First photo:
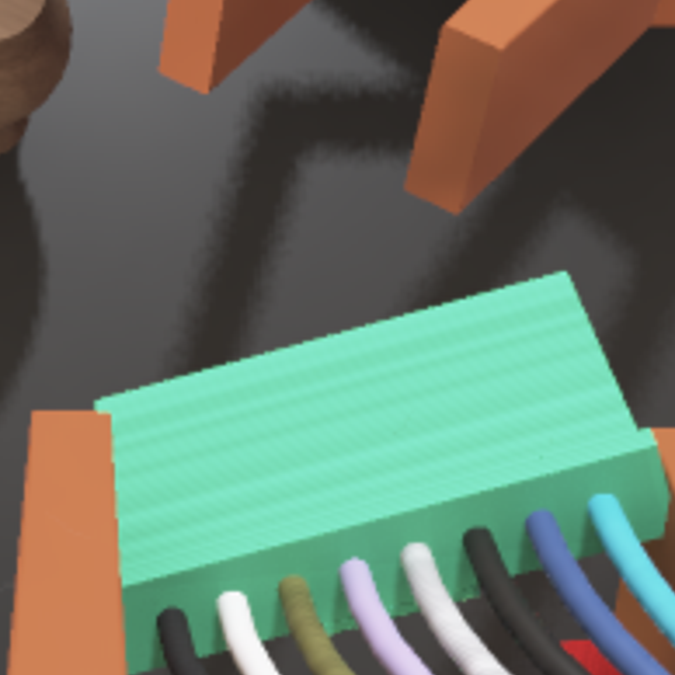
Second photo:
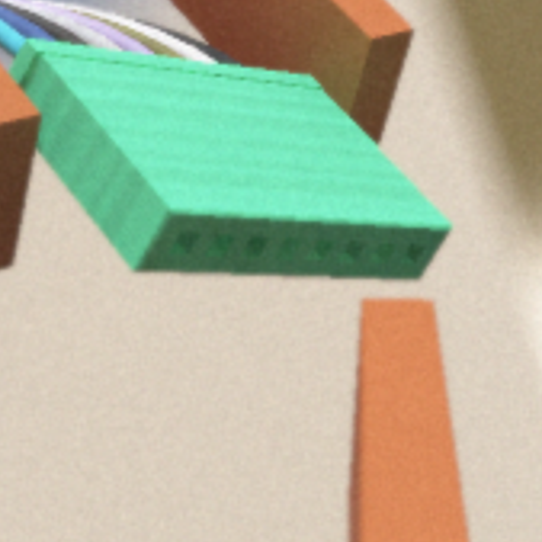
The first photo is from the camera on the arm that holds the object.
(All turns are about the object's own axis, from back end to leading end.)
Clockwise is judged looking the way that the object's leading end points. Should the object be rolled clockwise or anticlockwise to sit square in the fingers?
Clockwise

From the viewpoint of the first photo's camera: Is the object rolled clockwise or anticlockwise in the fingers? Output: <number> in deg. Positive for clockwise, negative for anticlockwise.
-20

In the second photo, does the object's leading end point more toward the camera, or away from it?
Toward

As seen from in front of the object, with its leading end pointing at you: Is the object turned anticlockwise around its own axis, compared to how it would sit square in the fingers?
No
